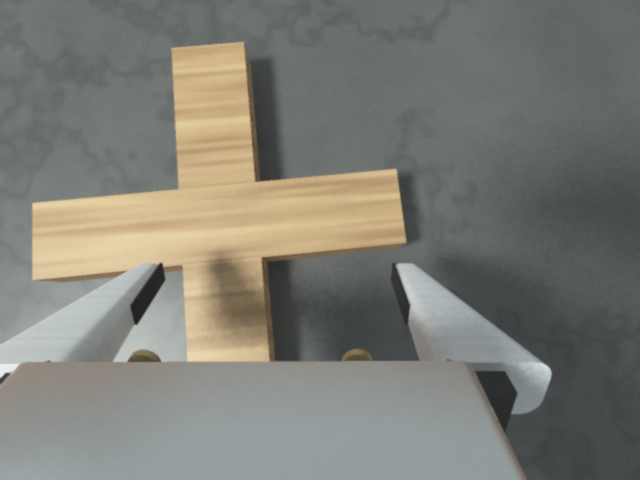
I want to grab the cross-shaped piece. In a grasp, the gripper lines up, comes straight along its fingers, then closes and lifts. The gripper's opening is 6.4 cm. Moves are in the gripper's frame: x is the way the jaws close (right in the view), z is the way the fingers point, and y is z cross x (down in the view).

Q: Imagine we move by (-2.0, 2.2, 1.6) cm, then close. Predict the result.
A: It's held firmly, and lifts cleanly.

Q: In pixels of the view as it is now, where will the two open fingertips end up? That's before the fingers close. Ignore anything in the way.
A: (132, 302) and (320, 302)
